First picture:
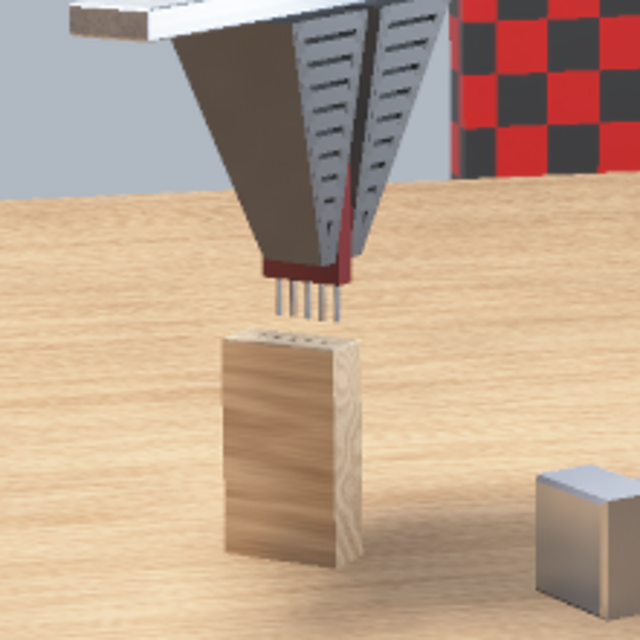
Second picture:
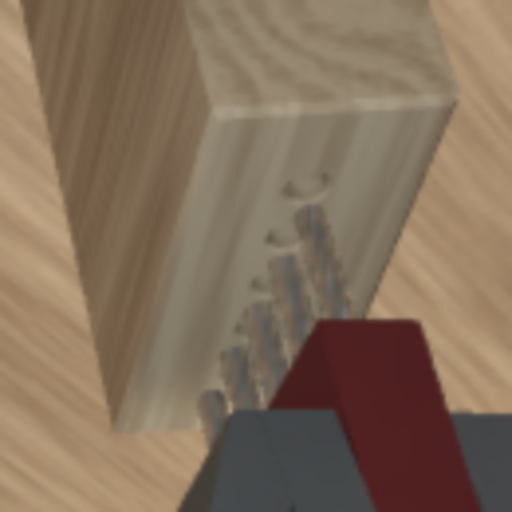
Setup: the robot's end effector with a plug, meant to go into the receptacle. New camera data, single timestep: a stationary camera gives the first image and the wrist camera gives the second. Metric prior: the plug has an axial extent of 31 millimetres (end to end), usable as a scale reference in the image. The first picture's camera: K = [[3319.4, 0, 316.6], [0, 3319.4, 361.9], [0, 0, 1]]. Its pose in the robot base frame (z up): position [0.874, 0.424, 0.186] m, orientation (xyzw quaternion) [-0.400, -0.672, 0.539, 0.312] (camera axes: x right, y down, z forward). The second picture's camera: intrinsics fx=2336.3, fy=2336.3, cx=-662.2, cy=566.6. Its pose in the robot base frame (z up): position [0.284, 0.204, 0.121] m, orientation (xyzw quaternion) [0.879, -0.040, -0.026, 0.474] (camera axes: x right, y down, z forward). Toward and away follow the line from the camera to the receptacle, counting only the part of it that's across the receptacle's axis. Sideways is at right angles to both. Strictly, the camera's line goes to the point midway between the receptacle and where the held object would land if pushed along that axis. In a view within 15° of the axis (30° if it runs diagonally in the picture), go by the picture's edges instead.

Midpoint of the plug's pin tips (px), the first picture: [307, 318]
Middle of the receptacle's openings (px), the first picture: [290, 338]
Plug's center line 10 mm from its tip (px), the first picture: [306, 268]
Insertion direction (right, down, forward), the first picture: [0.01, 0.97, 0.22]
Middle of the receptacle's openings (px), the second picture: [272, 284]
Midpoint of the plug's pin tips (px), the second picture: [257, 310]
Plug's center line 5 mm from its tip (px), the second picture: [279, 392]
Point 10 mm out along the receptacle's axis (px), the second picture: [316, 443]
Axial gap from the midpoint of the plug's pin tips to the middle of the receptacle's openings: 3.9 mm
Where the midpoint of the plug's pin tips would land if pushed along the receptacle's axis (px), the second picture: [241, 250]
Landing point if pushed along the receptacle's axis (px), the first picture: [308, 337]

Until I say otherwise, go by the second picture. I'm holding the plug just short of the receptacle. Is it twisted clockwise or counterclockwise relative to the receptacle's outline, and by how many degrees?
Clockwise, 6.3 degrees.

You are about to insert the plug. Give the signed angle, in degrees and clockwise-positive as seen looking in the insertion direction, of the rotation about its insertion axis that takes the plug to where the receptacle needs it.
-6.3°

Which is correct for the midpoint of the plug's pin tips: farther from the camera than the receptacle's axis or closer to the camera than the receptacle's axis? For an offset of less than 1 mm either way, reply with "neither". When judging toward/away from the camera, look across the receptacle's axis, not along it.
Closer

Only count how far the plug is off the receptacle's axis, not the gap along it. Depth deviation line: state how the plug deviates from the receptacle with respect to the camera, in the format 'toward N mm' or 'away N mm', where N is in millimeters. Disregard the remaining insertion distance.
toward 3.3 mm

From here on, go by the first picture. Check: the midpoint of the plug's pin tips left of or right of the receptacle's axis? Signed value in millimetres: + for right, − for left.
3.4

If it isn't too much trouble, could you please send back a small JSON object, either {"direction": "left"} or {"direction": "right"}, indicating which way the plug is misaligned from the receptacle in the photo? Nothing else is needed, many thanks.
{"direction": "right"}
